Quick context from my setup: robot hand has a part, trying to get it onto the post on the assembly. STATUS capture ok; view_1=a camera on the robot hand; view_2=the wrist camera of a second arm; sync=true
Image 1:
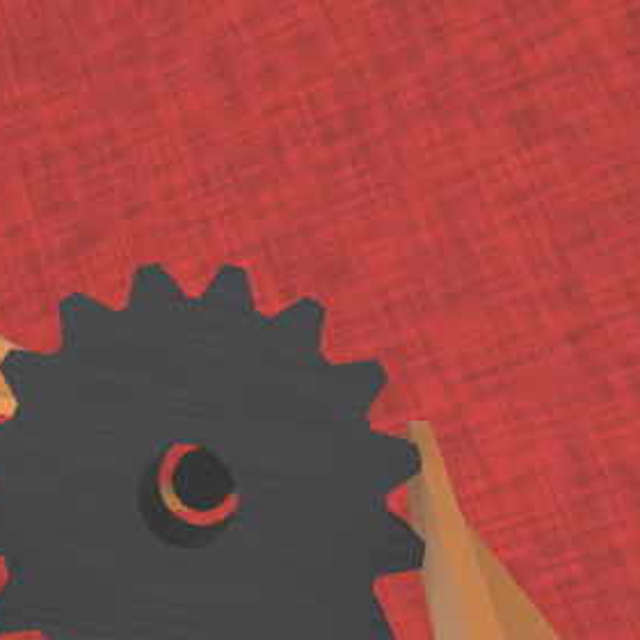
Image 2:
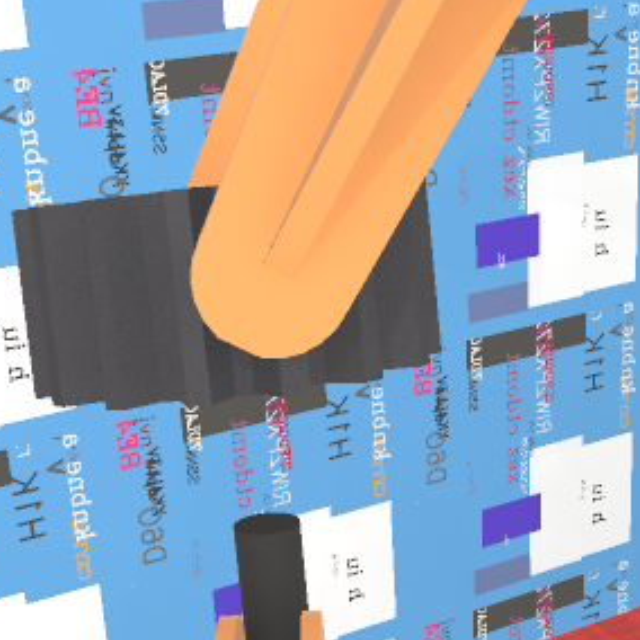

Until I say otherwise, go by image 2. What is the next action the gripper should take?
Tilt the part's back end 3 degrees toward the viewer, pivoting on its leading end. Move the part 0.0015 m to the right and 0.0021 m toward the viewer. Then guide it straight on.
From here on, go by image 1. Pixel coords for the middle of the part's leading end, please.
(201, 480)
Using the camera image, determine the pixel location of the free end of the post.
(201, 480)
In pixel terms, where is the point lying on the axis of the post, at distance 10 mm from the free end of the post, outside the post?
(191, 486)
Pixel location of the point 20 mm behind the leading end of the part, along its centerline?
(187, 495)
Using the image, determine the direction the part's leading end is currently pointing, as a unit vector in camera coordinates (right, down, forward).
[0.14, 0.24, 0.96]
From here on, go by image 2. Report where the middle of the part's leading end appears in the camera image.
(237, 368)
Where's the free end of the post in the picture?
(266, 523)
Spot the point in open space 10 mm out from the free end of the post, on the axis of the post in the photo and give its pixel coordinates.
(258, 439)
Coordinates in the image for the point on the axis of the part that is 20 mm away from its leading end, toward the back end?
(218, 195)
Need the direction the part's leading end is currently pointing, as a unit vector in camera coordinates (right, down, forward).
[0.11, 0.99, 0.10]
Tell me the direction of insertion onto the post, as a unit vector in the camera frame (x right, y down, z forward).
[0.10, 0.98, 0.15]
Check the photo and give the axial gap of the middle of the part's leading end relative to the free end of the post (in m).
0.0181 m
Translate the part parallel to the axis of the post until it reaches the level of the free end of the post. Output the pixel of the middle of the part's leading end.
(253, 519)
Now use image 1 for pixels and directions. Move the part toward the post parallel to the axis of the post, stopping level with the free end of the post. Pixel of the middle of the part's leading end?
(217, 469)
